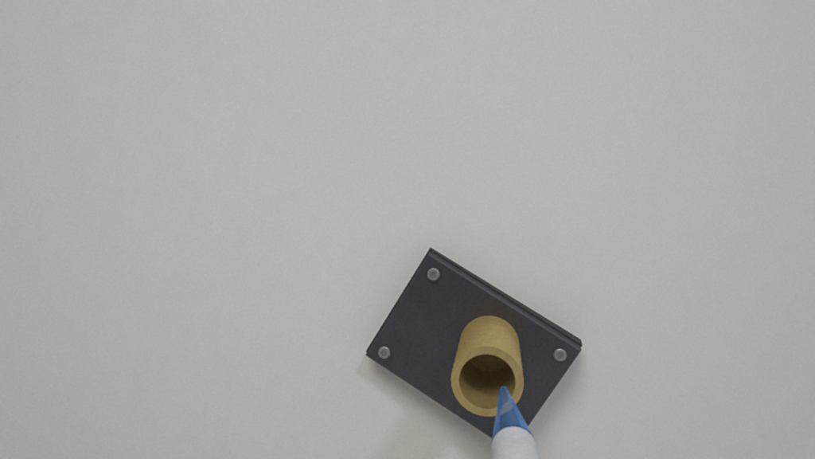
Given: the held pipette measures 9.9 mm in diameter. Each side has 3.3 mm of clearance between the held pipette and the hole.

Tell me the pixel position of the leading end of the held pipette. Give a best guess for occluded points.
[503, 389]
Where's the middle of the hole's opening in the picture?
[487, 381]
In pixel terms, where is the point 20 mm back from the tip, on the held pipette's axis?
[509, 420]
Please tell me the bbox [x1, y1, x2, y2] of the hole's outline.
[459, 354, 515, 408]
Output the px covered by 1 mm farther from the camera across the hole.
3.3
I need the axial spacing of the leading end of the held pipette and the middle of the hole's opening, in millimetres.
5.4
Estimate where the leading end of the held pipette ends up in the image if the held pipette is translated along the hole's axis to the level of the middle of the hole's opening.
[503, 382]
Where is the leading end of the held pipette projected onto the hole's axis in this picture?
[486, 388]
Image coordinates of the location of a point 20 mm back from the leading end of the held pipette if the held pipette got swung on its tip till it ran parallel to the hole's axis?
[504, 418]
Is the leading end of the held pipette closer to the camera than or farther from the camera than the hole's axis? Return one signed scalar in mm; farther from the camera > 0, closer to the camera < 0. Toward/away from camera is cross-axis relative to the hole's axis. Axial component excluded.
0.0
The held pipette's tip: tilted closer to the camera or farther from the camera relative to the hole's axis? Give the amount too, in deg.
1.3 degrees closer
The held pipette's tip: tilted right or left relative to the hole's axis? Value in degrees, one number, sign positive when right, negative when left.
-3.5
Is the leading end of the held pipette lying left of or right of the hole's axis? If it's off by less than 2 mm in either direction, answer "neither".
right
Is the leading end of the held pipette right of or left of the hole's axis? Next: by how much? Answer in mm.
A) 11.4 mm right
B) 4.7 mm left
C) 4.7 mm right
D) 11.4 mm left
C
